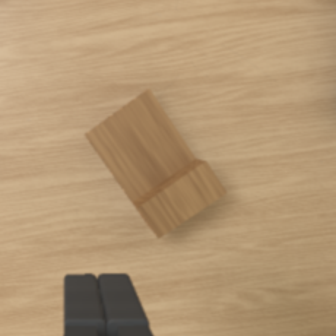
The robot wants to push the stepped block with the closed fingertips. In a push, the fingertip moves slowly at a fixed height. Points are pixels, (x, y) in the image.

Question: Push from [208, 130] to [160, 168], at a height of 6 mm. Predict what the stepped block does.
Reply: It slides along with almost no turn.
